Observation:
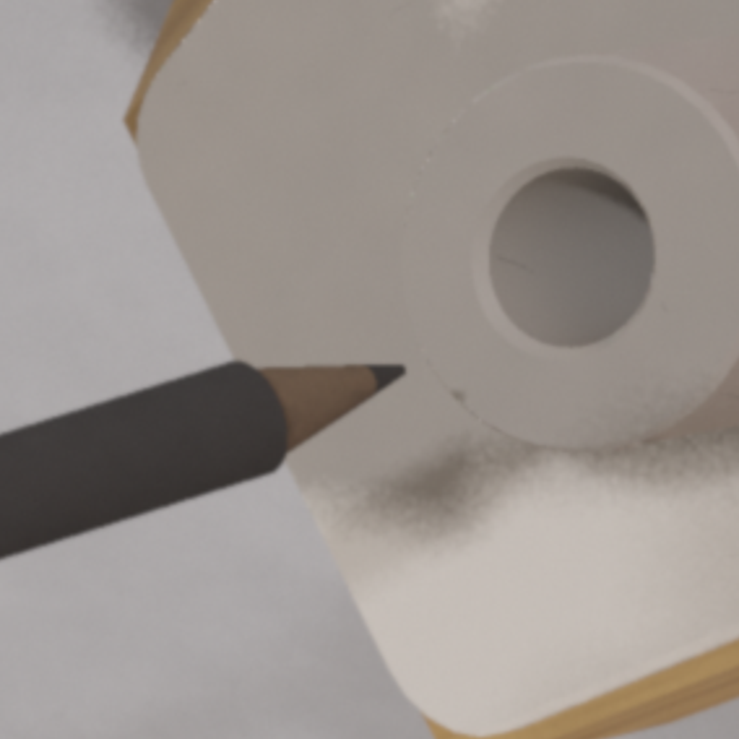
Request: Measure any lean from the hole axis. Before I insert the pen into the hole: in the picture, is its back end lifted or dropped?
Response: Dropped

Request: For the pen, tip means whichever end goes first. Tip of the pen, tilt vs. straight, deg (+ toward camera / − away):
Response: 9.4°

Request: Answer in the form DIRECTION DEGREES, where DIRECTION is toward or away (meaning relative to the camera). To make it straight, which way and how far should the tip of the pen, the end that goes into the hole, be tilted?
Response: away 9.4

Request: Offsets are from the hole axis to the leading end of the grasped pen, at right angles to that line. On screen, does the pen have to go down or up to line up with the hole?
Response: Up

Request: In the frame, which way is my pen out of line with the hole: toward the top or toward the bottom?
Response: bottom

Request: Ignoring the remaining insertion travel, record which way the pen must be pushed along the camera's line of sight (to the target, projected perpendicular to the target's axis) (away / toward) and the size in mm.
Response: Away, 0.6 mm

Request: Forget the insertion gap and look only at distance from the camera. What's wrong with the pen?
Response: Too close to the camera.

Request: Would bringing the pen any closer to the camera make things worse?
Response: Yes
